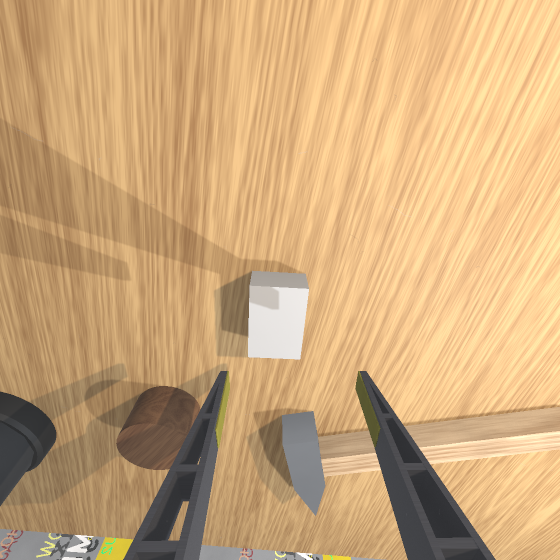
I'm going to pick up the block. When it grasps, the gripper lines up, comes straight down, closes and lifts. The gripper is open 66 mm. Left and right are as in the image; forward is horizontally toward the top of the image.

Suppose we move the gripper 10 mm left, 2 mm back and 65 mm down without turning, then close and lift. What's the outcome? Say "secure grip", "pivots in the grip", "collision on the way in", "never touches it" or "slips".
secure grip
